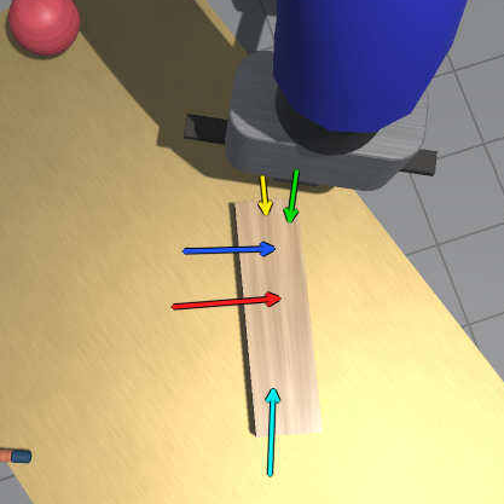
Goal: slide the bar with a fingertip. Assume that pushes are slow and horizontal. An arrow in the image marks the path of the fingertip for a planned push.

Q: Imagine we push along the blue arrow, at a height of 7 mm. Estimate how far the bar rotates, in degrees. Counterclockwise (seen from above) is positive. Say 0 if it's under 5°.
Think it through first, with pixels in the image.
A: The push goes from (185, 251) to (272, 248).
In the image, it goes mostly right.
The center of mass is at (276, 315).
The push's line passes above the center of mass.
Pushing right, above the center of mass, turns it clockwise.
Answer: -24
